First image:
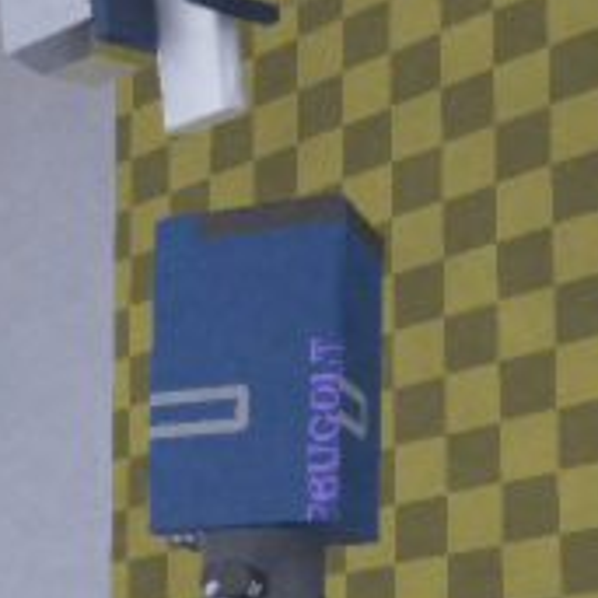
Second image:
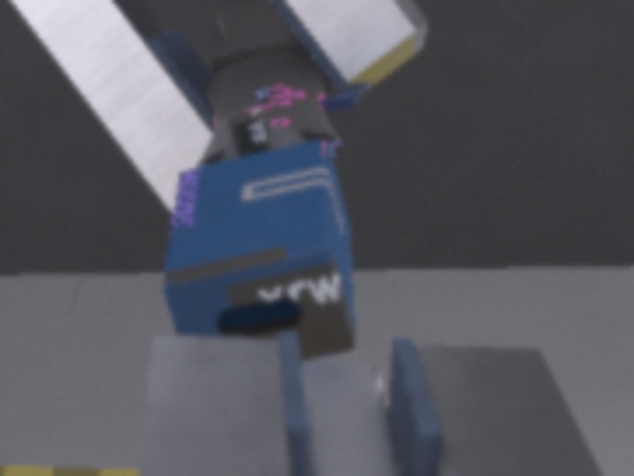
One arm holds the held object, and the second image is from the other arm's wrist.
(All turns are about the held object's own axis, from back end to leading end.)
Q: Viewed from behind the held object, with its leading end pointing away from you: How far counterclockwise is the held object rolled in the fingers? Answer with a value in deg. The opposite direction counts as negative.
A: +25
